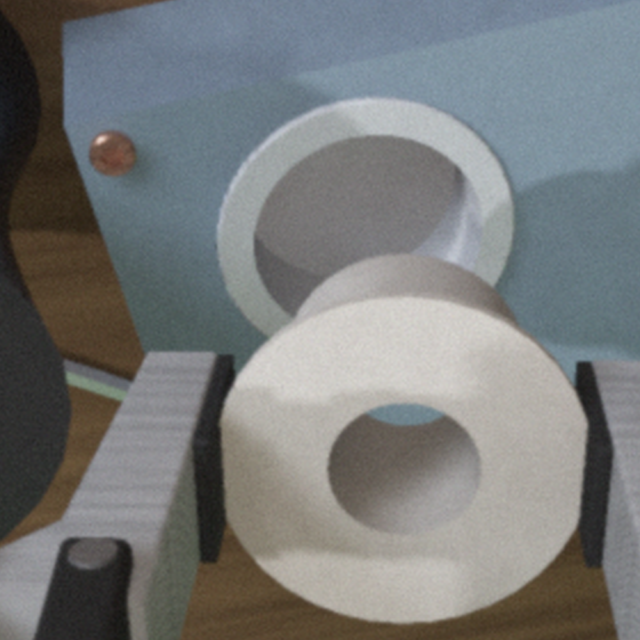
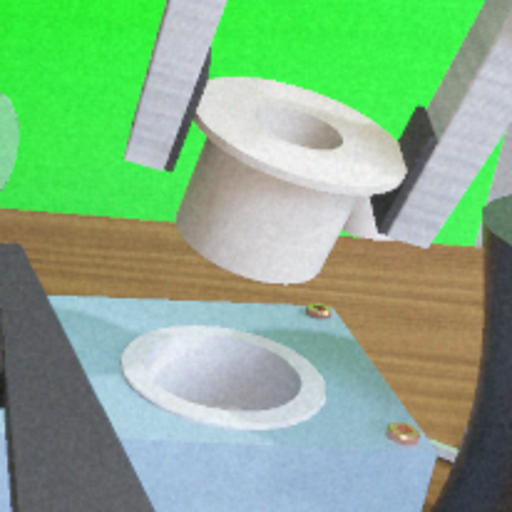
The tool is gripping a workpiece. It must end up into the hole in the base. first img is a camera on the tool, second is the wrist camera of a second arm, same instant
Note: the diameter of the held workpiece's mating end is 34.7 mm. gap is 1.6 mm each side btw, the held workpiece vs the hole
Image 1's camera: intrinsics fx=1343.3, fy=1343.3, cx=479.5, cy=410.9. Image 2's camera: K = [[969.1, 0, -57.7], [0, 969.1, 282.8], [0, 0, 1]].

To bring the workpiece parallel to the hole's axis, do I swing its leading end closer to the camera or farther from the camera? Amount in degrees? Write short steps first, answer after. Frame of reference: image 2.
If it were straight, the workpiece would be seen about 70° from end-on
It's seen about 62° from end-on
Its back end leans 70 - 62 = 8° closer to the camera, so its leading end points farther from the camera
Final answer: 8 degrees closer
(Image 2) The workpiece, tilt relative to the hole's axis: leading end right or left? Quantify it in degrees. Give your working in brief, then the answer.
Leading end at (248, 237)
20 mm back along its center line: (282, 163)
If it were straight, that would be at (261, 154)
The difference has a component of 21.2 px right
At about 4.74 px/mm, that's 21.2 / 4.74 = 4.5 mm
Its back end leans asin(4.5 / 20) = 13° that way, so its leading end points left
Final answer: 13 degrees left
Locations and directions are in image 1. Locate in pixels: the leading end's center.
(406, 367)
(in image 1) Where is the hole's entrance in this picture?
(370, 241)
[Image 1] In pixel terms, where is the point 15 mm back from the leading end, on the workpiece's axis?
(405, 416)
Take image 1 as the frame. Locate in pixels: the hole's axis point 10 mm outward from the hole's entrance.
(381, 273)
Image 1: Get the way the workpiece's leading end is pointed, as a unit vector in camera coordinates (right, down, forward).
[-0.04, -0.47, 0.88]
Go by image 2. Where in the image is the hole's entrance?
(221, 370)
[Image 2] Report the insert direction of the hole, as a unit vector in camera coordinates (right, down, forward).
[-0.02, 0.91, 0.42]
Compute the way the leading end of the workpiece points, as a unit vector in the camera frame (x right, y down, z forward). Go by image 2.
[-0.19, 0.79, 0.59]
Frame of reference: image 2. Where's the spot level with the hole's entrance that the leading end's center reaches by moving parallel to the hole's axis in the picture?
(226, 371)
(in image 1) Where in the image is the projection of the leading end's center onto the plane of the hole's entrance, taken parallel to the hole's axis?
(363, 241)
